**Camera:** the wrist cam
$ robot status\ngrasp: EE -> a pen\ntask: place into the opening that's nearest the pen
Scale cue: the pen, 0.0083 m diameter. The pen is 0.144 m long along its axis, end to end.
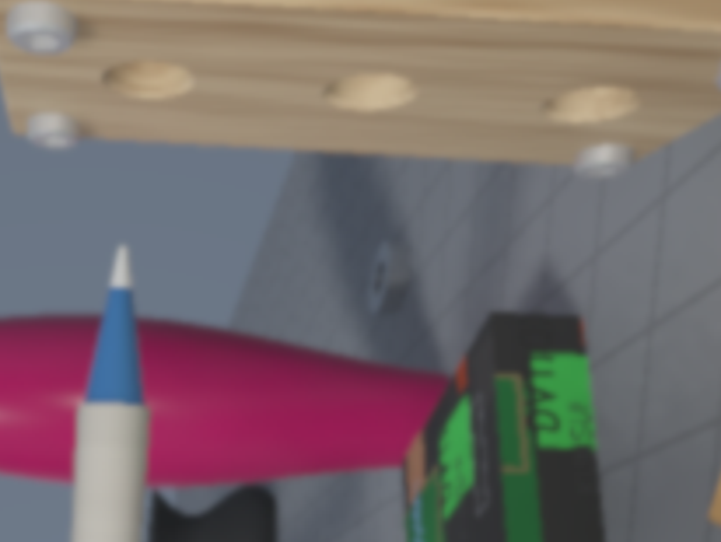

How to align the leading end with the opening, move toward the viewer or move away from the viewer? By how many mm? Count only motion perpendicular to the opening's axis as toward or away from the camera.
Away, 1 mm
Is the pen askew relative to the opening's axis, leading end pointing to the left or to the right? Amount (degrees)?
0°
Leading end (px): [123, 247]
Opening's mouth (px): [148, 80]
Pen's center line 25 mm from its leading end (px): [109, 486]
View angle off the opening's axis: 72°
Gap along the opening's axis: 16 mm
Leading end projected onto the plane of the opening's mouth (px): [133, 75]
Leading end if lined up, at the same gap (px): [137, 250]
